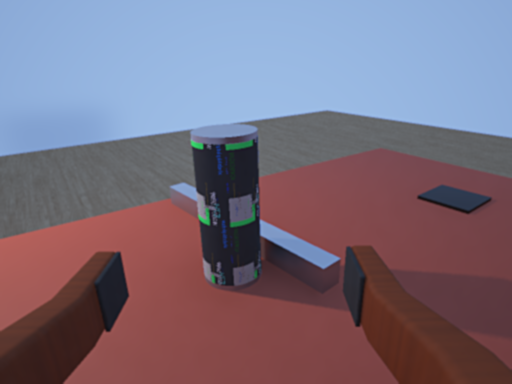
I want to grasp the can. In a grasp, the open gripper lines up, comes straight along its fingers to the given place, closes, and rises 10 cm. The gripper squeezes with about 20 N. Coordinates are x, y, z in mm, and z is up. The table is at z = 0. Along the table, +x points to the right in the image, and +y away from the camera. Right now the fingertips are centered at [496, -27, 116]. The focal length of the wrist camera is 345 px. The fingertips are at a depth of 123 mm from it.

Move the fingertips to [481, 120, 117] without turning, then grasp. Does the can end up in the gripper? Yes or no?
No

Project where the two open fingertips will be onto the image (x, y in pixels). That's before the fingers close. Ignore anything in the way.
[174, 160] and [277, 157]

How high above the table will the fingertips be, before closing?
117 mm
